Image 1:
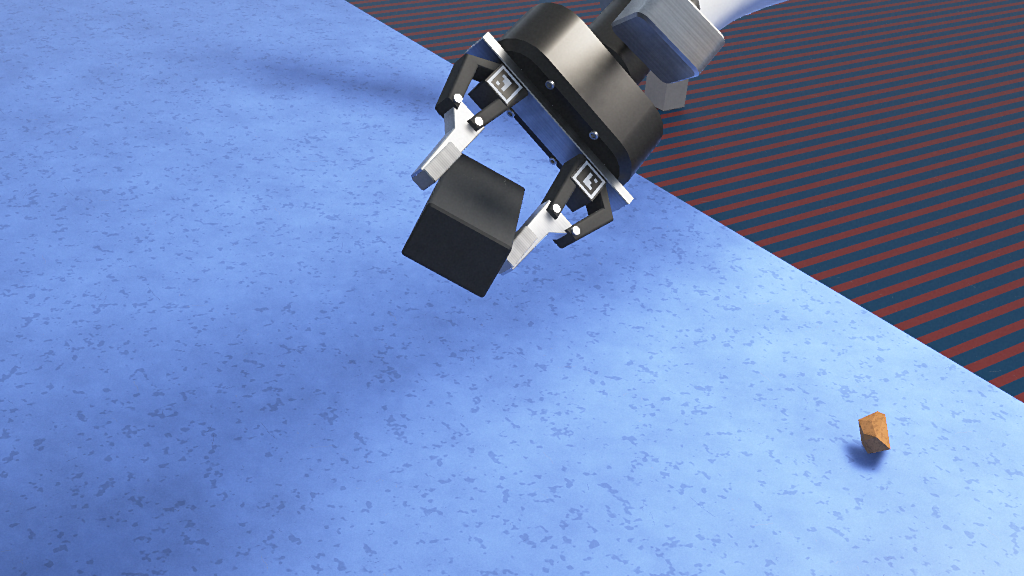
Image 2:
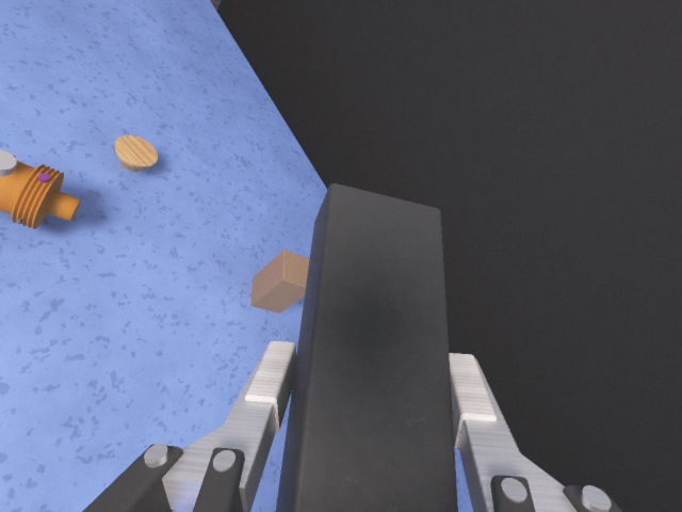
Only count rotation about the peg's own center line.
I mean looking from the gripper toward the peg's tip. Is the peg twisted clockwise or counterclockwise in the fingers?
clockwise
